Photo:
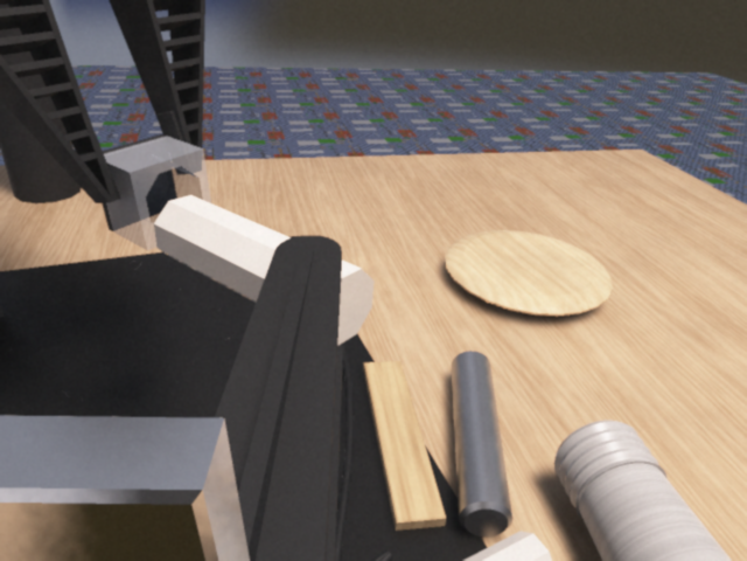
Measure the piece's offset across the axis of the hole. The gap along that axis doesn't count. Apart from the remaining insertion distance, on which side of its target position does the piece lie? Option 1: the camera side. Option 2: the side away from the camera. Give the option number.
1
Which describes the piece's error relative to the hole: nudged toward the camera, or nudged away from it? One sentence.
It's nudged toward the camera.
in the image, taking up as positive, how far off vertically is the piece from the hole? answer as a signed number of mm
-7.4 mm
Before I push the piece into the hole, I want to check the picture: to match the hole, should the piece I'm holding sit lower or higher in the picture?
higher
